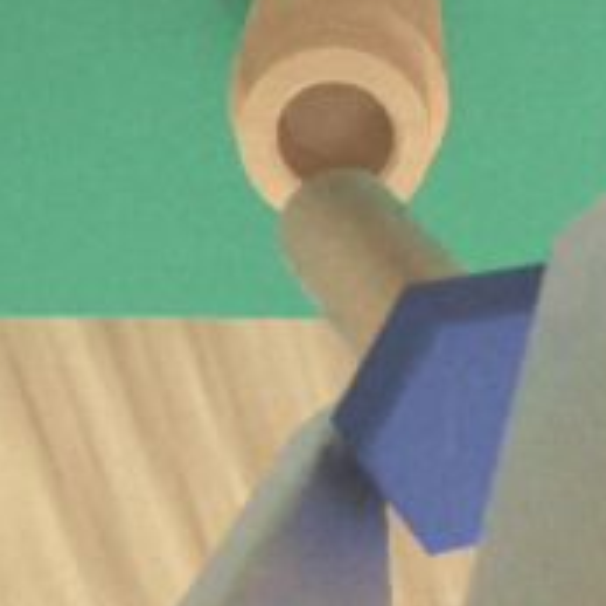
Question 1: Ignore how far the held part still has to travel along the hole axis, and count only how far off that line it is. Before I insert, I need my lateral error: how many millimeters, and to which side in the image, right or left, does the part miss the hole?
1.1 mm, right
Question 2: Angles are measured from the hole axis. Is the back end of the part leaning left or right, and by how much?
Right, 20.8°
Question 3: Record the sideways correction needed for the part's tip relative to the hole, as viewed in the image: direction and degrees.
Right, 20.8°
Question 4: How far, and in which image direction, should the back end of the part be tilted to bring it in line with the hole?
20.8° to the left
